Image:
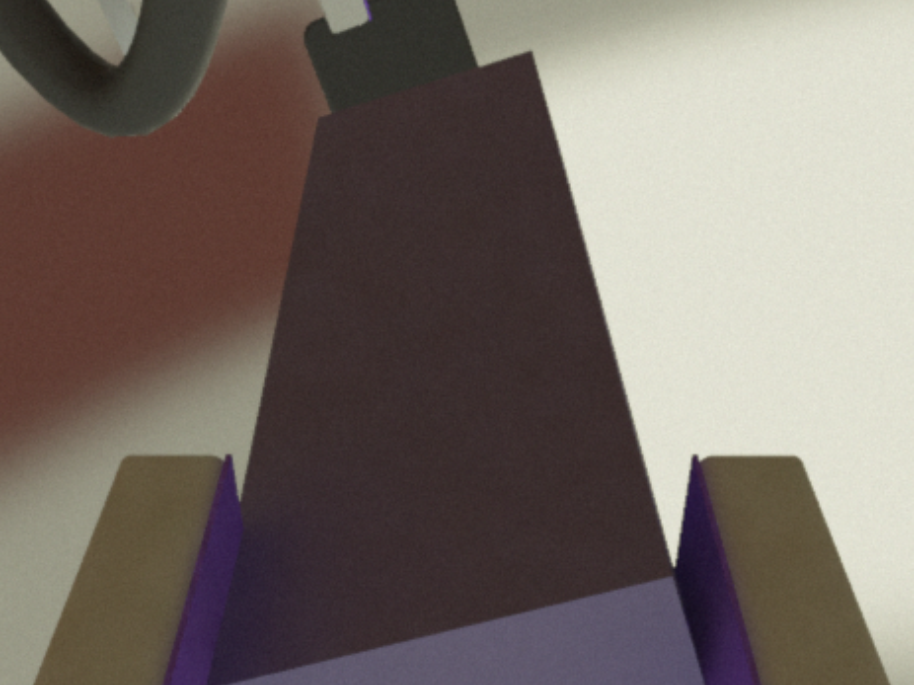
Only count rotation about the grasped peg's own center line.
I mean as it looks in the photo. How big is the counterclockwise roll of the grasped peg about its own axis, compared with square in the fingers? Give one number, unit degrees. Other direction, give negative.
18
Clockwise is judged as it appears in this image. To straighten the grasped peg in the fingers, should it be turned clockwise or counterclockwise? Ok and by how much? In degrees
clockwise, 18 degrees
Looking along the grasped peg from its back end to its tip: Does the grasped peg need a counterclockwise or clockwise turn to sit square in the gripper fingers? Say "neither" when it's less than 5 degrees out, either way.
clockwise
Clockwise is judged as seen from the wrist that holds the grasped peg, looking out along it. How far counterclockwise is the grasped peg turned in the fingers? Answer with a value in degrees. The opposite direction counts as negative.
18
